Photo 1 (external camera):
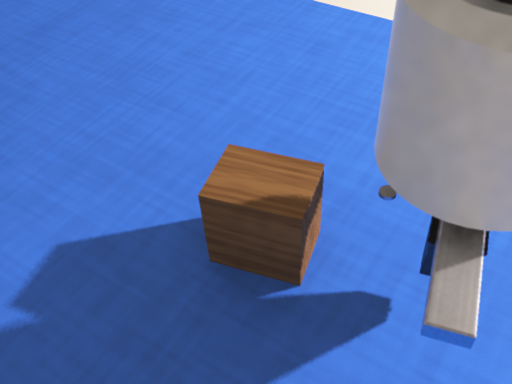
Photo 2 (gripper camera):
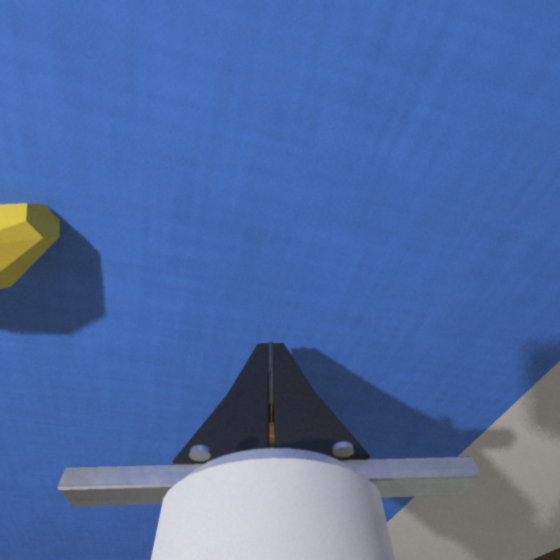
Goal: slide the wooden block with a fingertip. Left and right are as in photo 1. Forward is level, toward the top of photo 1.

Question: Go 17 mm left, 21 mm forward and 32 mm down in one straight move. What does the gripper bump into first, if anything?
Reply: The table
